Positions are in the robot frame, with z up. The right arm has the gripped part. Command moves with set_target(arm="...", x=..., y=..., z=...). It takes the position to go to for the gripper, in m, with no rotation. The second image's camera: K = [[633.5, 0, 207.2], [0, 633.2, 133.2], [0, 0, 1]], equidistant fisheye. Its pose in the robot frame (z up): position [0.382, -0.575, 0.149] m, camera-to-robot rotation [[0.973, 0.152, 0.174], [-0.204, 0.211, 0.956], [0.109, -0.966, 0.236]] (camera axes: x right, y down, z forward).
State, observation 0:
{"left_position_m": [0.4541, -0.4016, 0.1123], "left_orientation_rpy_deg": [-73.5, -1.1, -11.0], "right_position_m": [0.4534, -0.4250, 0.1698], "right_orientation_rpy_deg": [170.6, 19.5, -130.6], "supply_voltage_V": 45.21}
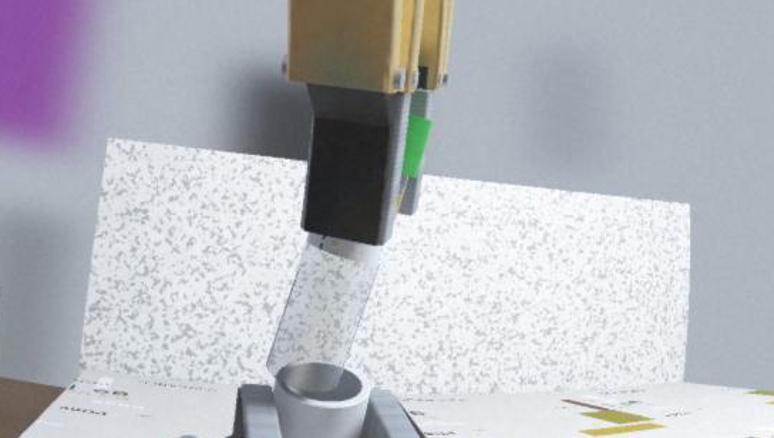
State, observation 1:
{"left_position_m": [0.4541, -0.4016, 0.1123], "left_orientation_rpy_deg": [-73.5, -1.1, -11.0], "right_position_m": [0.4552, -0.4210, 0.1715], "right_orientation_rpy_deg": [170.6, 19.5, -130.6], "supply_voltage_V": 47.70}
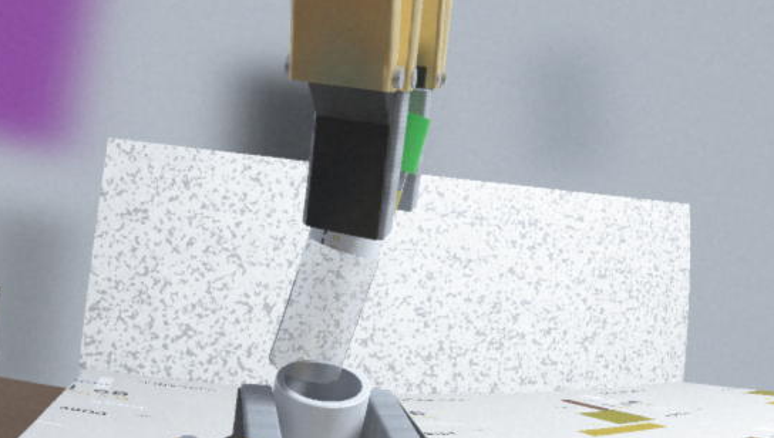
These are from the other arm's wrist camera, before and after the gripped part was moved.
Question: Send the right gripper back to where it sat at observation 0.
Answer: set_target(arm="right", x=0.4534, y=-0.4250, z=0.1698)
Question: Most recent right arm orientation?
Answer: [170.6, 19.5, -130.6]
